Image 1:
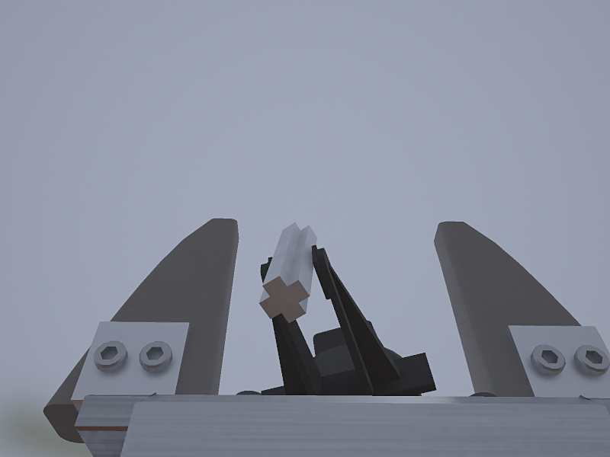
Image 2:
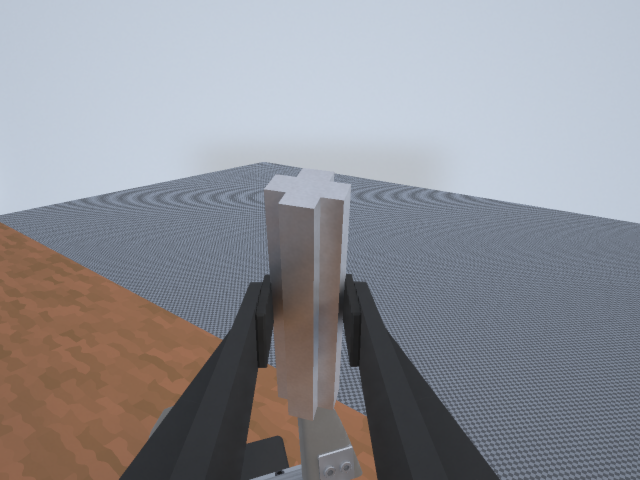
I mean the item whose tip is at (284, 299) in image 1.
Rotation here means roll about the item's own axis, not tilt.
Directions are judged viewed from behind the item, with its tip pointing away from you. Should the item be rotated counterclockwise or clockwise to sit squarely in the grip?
counterclockwise

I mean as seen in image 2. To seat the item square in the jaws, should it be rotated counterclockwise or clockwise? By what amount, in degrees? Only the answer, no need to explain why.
16.2° counterclockwise

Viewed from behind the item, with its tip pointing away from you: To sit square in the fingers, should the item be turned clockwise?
no

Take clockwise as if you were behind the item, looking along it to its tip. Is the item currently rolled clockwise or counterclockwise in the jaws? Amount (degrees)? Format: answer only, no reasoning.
16.2° clockwise
